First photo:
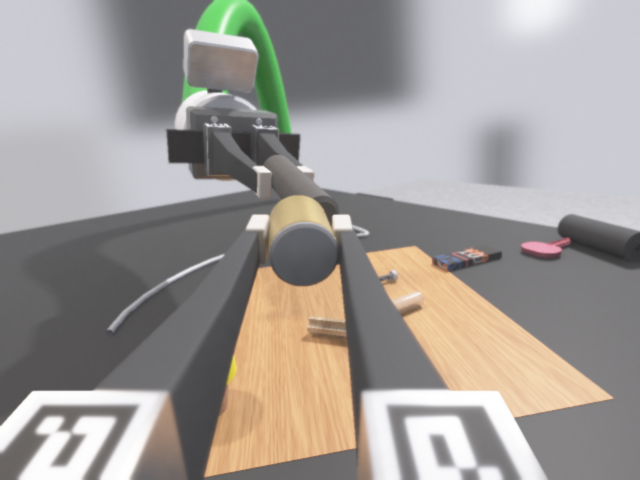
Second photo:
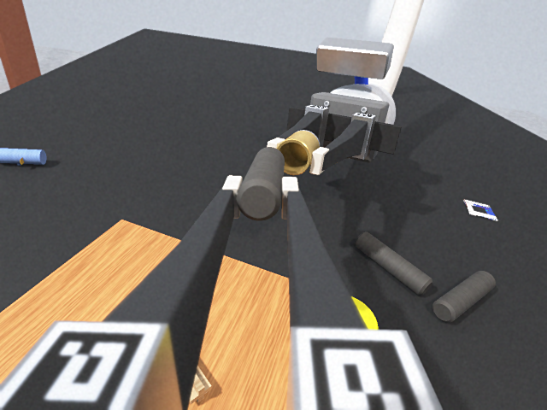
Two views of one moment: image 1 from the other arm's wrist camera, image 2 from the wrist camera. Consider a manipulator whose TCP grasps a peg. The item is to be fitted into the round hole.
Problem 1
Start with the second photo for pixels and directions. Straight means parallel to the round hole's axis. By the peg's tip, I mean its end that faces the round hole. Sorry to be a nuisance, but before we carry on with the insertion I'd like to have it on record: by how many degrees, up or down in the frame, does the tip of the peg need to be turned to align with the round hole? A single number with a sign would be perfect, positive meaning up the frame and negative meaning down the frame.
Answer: +3°
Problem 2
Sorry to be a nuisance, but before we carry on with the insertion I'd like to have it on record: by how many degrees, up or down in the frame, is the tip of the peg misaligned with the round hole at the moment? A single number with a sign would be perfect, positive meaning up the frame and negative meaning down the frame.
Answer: -3°
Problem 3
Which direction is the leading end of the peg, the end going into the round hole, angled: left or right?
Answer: left
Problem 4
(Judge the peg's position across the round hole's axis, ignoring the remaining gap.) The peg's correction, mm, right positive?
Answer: 10.9 mm
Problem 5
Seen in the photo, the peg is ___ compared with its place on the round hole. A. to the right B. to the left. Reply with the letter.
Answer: B
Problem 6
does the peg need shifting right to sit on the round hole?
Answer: yes
